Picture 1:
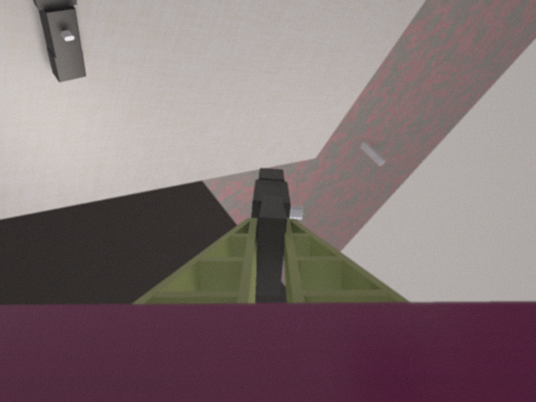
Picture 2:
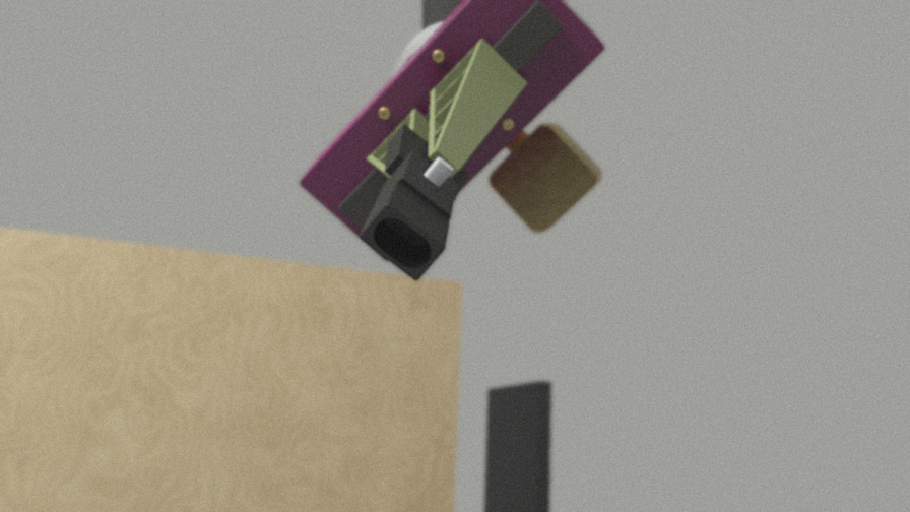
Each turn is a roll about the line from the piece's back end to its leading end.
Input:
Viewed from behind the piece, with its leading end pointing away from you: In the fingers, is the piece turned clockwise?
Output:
yes
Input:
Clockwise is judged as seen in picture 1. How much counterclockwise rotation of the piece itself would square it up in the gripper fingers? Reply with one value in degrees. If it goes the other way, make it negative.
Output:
5
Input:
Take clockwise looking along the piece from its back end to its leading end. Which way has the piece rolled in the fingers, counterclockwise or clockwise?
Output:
clockwise
